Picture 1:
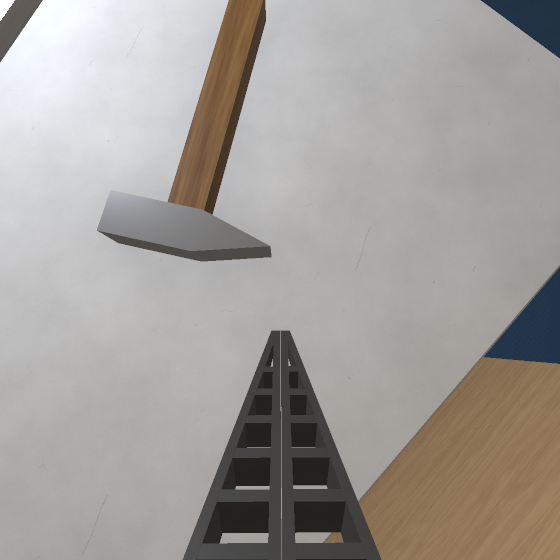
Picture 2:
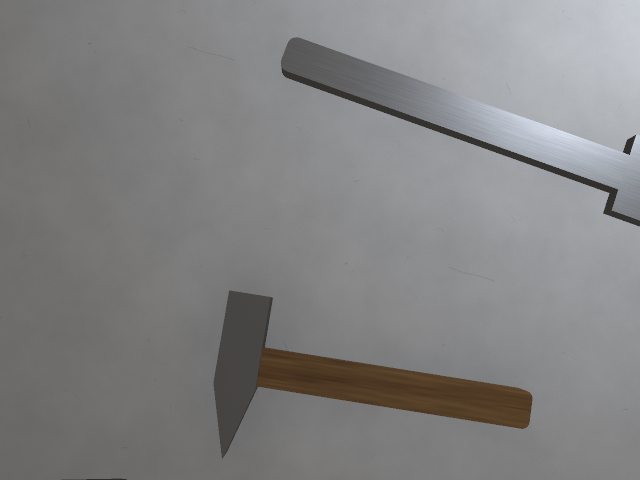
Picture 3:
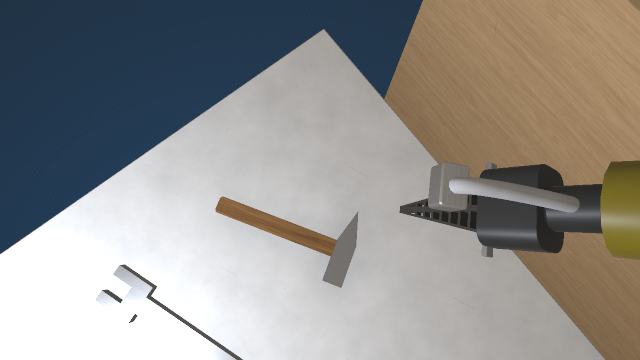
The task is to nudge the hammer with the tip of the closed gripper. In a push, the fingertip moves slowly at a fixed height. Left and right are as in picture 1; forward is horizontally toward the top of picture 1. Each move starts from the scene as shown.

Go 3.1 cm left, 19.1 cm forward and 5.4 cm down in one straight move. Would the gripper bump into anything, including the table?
Yes

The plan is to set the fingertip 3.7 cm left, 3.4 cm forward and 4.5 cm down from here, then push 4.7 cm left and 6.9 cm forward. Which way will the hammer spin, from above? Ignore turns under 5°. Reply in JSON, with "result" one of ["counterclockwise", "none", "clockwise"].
{"result": "none"}

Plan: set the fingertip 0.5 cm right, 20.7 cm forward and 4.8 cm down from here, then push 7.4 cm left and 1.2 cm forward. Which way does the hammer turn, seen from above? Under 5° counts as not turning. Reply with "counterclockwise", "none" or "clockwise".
counterclockwise

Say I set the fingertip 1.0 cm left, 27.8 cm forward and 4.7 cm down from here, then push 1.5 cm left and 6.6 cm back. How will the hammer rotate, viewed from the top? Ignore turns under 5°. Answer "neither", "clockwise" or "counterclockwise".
neither

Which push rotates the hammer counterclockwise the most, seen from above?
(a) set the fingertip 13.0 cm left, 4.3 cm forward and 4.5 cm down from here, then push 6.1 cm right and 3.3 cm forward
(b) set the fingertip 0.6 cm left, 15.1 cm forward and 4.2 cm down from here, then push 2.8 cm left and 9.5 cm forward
(b)
